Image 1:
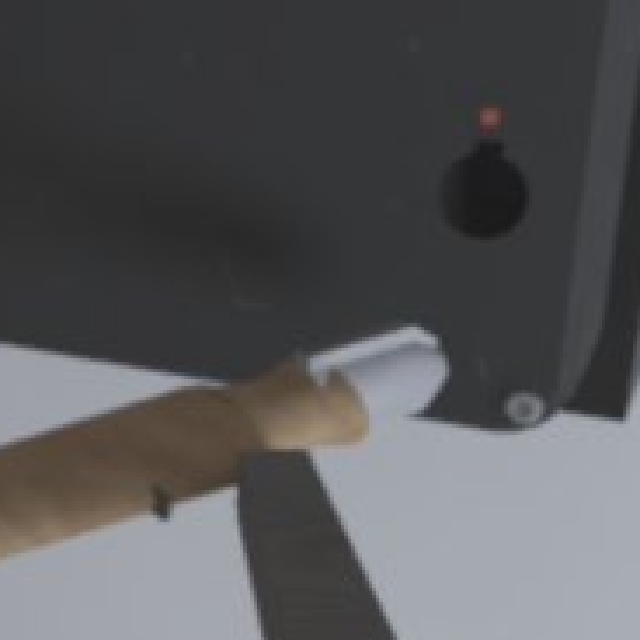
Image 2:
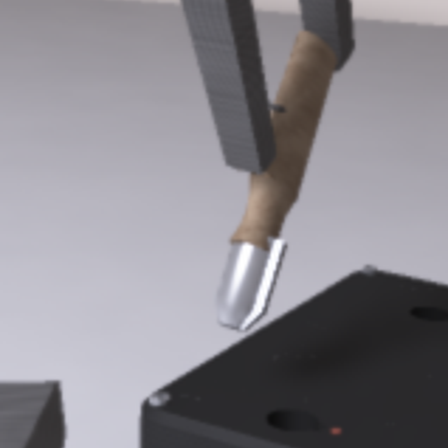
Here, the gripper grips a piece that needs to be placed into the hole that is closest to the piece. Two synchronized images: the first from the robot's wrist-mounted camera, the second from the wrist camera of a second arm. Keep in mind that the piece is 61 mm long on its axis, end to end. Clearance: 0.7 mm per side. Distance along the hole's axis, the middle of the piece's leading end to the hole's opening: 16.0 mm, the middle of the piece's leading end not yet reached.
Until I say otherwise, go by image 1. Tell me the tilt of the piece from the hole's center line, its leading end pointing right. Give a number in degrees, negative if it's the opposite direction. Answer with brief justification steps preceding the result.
Leading end at (430, 364)
50 mm back along its center line: (57, 482)
If it were straight, that would be at (281, 574)
The difference has a component of 264.2 px left
At about 10.15 px/mm, that's 264.2 / 10.15 = 26.0 mm
Its back end leans asin(26.0 / 50) = 31° that way, so its leading end points right
=> 31

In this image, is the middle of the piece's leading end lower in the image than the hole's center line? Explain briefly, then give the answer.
Leading end at (430, 364), hole at (482, 196)
Gap along the axis ≈ 16.0 mm
Pushed straight in, it lands at (463, 318)
Its miss has a component of 123.1 px toward the bottom of the picture
Scale that way ≈ 7.8 px/mm
Offset = 123.1 / 7.8 = 15.8 mm
=> Yes

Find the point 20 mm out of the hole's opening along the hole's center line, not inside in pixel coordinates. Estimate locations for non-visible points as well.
(440, 245)

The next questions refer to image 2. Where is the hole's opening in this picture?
(292, 420)

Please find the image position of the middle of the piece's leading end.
(230, 326)

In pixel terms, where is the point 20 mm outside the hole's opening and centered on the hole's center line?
(300, 326)

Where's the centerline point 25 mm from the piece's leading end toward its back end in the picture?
(266, 210)

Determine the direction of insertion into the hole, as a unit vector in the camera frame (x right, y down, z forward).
[-0.09, 0.93, 0.35]

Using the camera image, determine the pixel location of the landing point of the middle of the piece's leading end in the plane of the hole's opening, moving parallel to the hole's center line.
(225, 400)
